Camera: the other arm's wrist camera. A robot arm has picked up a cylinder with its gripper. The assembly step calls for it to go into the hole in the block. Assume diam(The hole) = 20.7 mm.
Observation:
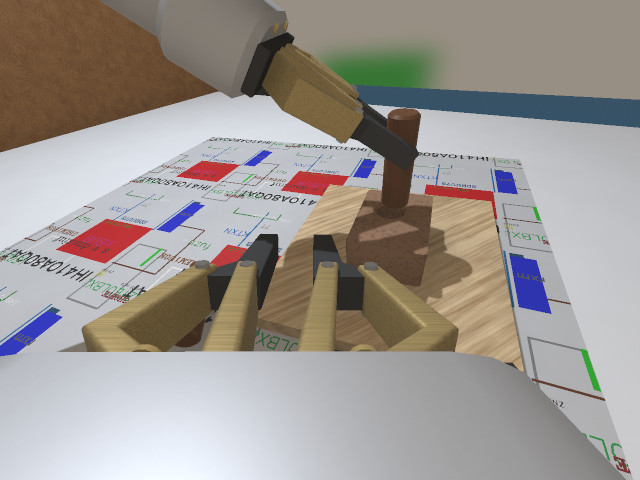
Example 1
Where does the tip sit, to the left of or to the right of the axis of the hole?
Right
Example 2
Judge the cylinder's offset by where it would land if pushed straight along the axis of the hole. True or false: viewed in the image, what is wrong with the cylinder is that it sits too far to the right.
True
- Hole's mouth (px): (390, 210)
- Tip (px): (394, 202)
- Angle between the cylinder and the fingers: 55°
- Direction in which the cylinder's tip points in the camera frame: [0.06, 0.77, 0.64]
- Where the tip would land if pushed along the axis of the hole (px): (393, 210)
